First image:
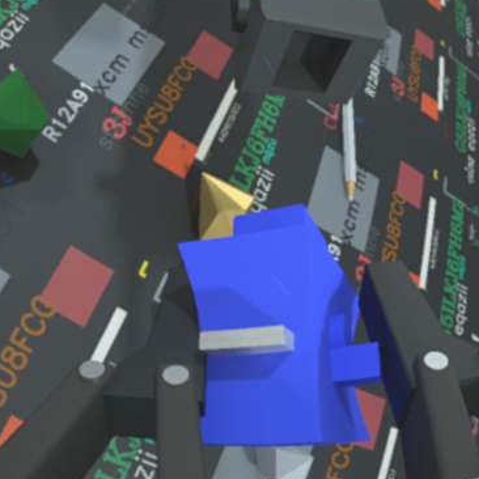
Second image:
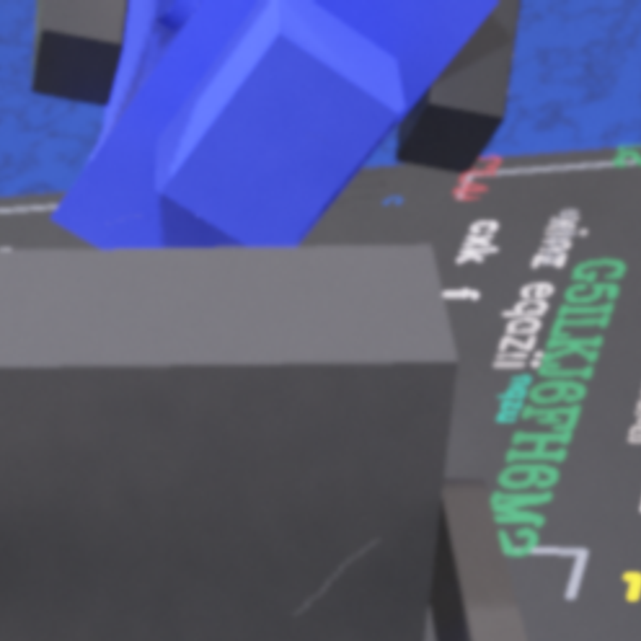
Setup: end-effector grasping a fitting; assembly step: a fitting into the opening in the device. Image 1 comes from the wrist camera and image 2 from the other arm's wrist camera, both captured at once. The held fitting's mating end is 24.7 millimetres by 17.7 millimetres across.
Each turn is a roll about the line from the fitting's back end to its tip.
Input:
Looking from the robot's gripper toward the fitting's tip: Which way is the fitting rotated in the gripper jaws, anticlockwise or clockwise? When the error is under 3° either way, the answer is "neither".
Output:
Anticlockwise
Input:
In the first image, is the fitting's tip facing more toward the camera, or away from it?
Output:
Away
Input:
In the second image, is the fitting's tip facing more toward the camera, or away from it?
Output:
Toward
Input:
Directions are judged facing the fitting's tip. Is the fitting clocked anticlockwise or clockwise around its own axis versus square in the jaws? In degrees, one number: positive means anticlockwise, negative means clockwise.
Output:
-22.5
